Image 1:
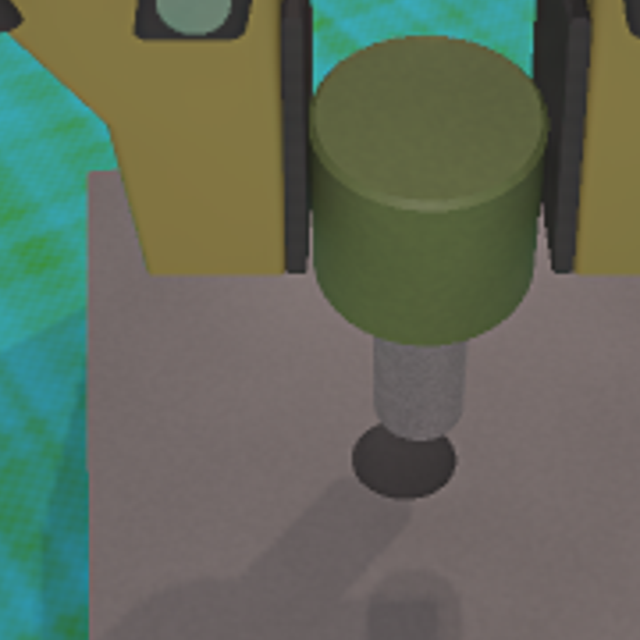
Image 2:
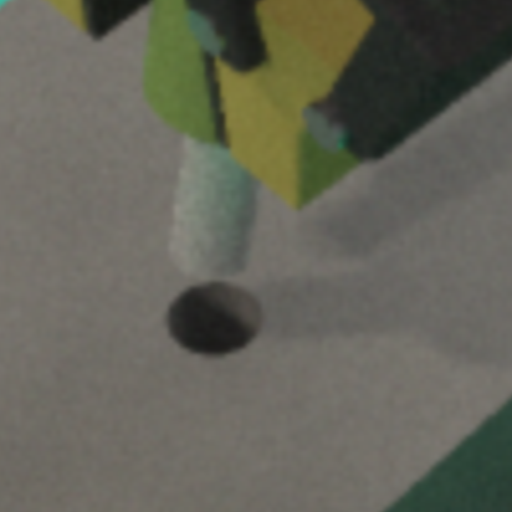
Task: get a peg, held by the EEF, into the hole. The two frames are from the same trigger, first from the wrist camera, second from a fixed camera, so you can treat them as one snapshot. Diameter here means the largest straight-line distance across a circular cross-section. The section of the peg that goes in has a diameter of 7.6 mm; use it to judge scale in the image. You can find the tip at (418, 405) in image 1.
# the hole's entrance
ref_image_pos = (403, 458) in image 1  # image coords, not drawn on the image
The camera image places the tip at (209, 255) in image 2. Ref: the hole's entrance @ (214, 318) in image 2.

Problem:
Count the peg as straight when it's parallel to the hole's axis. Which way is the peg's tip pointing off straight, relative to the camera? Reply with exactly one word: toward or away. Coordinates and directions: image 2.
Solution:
toward
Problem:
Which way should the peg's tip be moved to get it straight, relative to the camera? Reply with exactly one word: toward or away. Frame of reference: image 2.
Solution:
away
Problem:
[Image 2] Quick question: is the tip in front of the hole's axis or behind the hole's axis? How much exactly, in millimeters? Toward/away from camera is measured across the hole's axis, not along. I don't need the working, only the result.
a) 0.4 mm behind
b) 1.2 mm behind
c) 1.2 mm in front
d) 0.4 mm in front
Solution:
b
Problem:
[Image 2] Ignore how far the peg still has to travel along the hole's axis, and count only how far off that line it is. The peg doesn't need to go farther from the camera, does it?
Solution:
No, it doesn't.
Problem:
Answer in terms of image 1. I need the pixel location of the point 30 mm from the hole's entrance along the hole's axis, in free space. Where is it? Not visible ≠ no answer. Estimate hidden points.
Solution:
(410, 192)
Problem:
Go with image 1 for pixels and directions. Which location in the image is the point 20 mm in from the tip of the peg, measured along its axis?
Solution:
(423, 255)
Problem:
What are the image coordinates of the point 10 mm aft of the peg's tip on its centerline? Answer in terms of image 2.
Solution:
(221, 172)
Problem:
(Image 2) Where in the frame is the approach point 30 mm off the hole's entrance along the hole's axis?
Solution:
(208, 88)
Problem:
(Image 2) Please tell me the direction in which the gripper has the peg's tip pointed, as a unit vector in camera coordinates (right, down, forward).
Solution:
[-0.14, 0.87, 0.48]
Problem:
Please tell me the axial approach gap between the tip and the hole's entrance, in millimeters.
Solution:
7.2
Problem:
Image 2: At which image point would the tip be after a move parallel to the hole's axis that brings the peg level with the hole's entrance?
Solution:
(211, 308)
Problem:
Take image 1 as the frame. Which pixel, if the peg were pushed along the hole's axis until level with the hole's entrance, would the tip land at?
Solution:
(417, 463)
